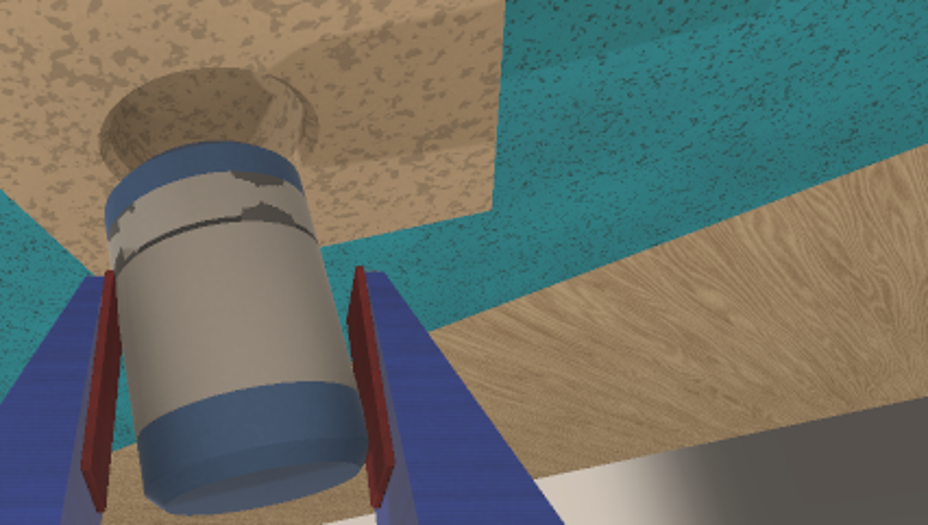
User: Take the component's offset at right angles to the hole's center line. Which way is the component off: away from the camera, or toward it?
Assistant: toward
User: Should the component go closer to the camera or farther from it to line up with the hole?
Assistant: Farther
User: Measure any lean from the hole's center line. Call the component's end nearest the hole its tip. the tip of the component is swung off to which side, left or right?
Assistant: left
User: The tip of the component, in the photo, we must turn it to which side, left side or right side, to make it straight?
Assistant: right
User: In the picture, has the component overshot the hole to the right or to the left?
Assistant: It has overshot to the left.
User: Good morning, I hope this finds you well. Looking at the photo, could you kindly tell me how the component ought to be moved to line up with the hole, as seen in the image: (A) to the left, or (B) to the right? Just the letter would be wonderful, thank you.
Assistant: B
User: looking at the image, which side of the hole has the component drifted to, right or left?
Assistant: left
